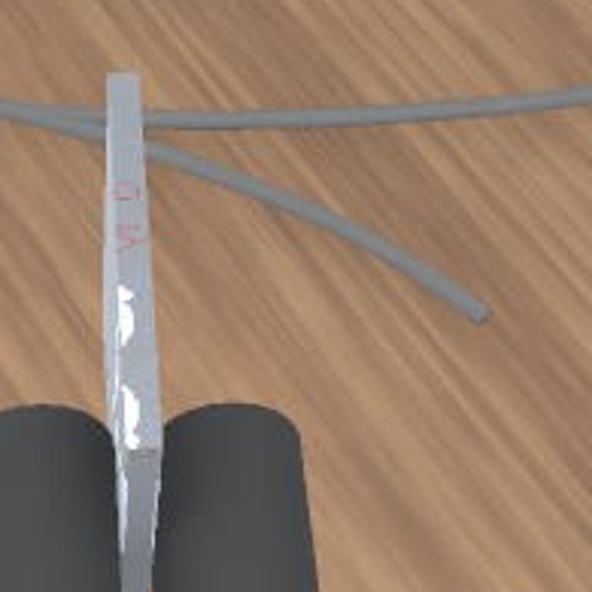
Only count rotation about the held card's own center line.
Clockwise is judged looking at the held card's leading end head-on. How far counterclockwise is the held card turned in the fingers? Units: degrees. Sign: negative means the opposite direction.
-1
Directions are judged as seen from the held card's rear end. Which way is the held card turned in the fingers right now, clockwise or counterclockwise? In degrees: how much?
Counterclockwise, 1°
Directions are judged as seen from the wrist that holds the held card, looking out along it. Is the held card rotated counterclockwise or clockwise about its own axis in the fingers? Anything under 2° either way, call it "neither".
neither
